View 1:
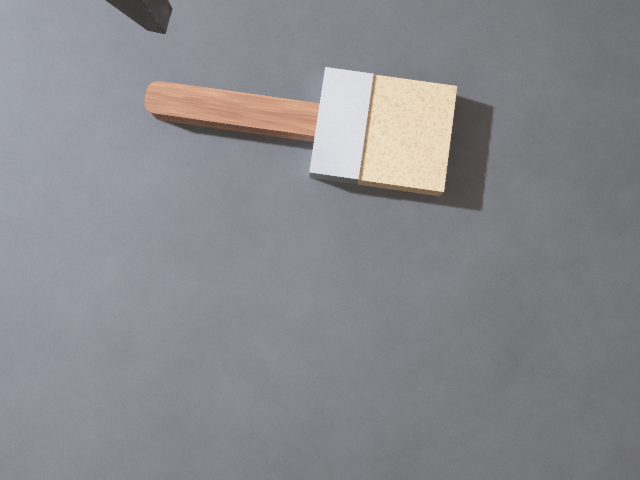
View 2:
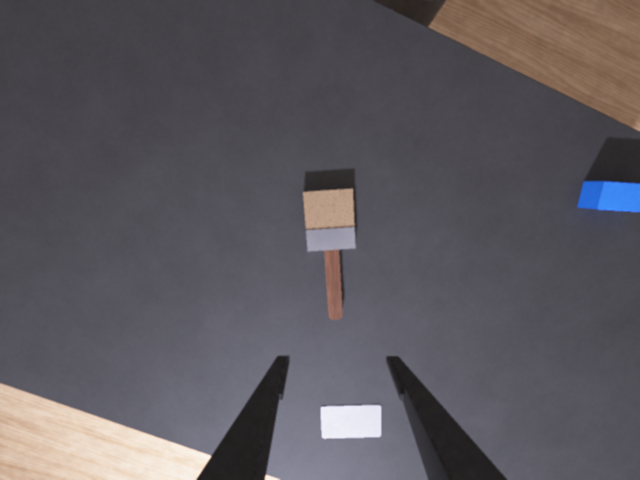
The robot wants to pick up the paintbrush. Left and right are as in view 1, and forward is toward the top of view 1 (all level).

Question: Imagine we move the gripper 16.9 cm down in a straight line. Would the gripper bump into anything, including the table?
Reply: No
